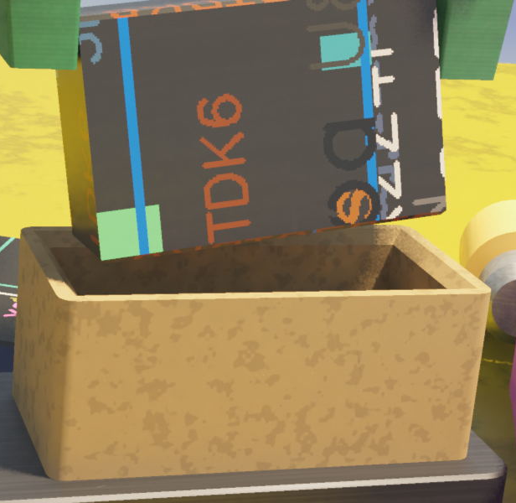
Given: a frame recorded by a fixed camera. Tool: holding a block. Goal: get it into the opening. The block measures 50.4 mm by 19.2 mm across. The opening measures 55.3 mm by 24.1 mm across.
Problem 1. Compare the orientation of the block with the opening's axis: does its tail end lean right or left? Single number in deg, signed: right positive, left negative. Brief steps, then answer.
Bottom at (257, 227)
30 mm back along its center line: (241, 17)
If it were straight, that would be at (278, 19)
The difference has a component of 37.2 px left
At about 7.21 px/mm, that's 37.2 / 7.21 = 5.2 mm
Its tail end leans asin(5.2 / 30) = 10° that way, so its bottom points right
Final answer: -10
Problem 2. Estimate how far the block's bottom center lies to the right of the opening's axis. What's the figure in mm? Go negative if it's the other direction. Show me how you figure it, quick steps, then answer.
Bottom at (257, 227), opening at (252, 259)
Gap along the axis ≈ 5.6 mm
Pushed straight in, it lands at (254, 263)
Its miss has a component of 2.6 px right
Scale that way ≈ 6.89 px/mm
Offset = 2.6 / 6.89 = 0.4 mm
Final answer: 0.4
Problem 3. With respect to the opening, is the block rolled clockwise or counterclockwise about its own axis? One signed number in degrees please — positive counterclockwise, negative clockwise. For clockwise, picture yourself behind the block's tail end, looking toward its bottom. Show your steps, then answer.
Across its bottom, its midline runs from (91, 250) to (415, 204)
Matched to the opening, that would run from (91, 250) to (415, 204)
So it's rolled about 0°
Final answer: 0
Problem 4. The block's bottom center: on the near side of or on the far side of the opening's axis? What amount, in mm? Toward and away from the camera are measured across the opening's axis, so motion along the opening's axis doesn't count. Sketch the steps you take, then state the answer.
Bottom at (257, 227), opening at (252, 259)
Gap along the axis ≈ 5.6 mm
Pushed straight in, it lands at (254, 263)
Its miss has a component of 4.5 px to the near side
Scale that way ≈ 2.14 px/mm
Offset = 4.5 / 2.14 = 2.1 mm
Final answer: near side, 2.1 mm
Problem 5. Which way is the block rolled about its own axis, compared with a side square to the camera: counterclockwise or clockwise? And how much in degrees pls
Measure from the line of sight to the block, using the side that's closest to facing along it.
counterclockwise, 17°
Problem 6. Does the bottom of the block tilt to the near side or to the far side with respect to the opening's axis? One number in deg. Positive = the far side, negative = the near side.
-5
